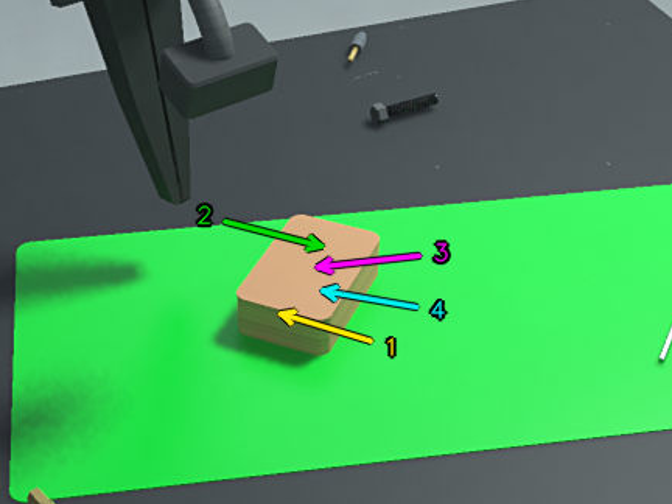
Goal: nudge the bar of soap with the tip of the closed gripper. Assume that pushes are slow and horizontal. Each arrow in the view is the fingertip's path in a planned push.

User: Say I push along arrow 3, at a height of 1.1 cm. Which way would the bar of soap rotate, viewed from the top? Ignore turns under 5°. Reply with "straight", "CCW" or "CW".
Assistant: CCW
